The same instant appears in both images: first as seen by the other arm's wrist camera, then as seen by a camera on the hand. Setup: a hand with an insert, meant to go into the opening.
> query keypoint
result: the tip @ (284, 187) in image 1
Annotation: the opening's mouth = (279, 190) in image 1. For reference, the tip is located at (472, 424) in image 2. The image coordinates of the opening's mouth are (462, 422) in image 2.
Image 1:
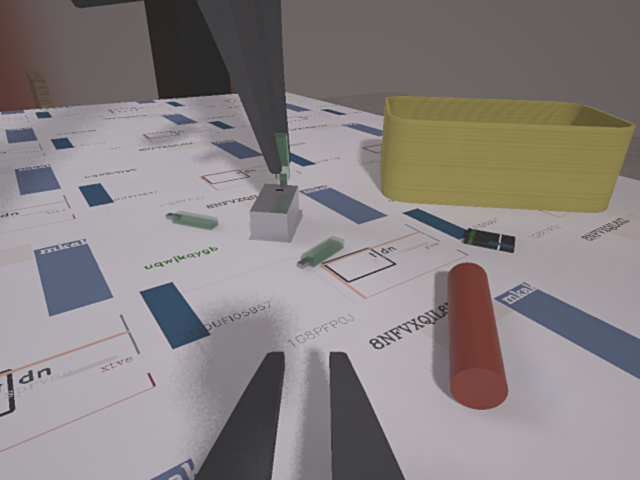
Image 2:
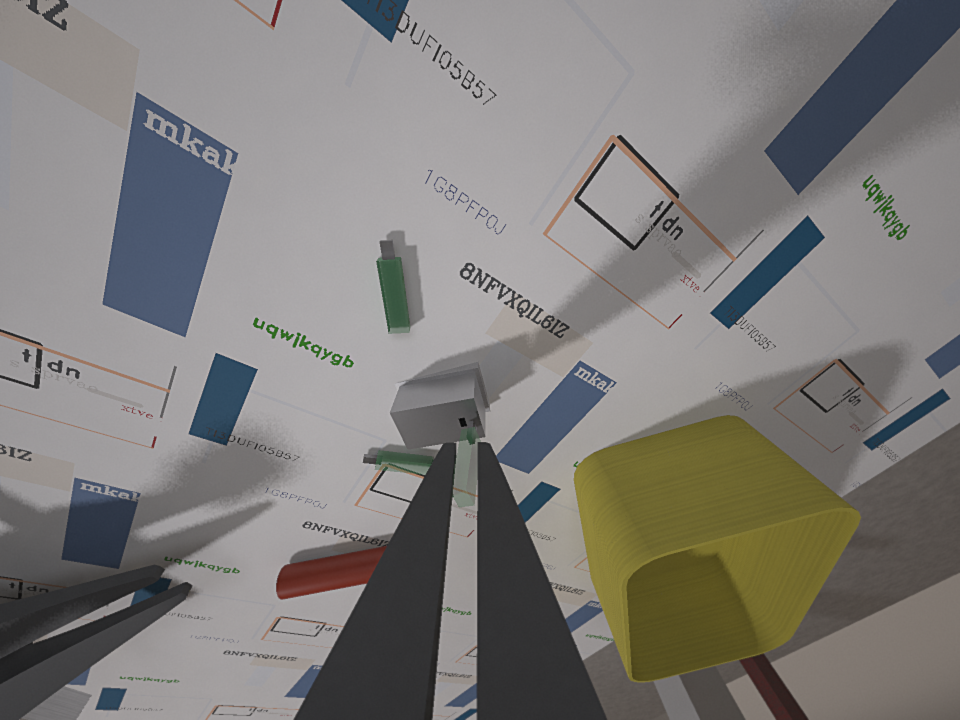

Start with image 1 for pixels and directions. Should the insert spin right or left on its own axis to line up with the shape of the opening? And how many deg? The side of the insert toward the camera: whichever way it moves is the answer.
Left, 6°

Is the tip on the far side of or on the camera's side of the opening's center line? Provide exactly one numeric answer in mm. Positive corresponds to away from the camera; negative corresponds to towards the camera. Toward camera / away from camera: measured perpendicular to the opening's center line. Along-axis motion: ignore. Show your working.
Image 1: tip at (284, 187), opening at (279, 190)
Image 2: tip at (472, 424), opening at (462, 422)
Let g be the gap along the axis, d the offset away from image 1's camera, and s the offset to the right in image 1
s ≈ 3.0 mm
In image 1 it looks 1.9 mm out along the axis: 0.89 g + 0.46 d = 1.9
In image 2 it looks 4.7 mm across the axis (right is positive): 0.85 d + 0.53 s = 4.7
Solving: g = 0.2 mm, d = 3.7 mm
=> 3.7

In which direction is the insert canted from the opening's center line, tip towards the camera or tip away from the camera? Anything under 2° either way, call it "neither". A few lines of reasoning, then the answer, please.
Tip at (284, 187)
30 mm back along its center line: (280, 147)
If it were straight, that would be at (281, 145)
The difference has a component of 1.1 px towards the camera
At about 0.58 px/mm, that's 1.1 / 0.58 = 1.9 mm
Its back end leans asin(1.9 / 30) = 4° that way, so its tip points away from the camera
=> Away

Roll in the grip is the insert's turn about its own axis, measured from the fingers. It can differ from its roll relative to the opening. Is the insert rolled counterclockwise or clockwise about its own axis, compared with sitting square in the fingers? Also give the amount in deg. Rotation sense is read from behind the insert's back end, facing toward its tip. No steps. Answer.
Counterclockwise, 19°
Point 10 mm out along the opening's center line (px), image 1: (279, 176)
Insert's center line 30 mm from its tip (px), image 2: (465, 479)
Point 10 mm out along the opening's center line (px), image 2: (461, 438)
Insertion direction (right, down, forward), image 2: [0.01, -0.52, 0.85]
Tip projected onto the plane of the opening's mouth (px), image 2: (472, 424)
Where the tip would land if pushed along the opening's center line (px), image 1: (284, 187)

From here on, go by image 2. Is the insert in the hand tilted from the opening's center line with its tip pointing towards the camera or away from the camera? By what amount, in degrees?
0°
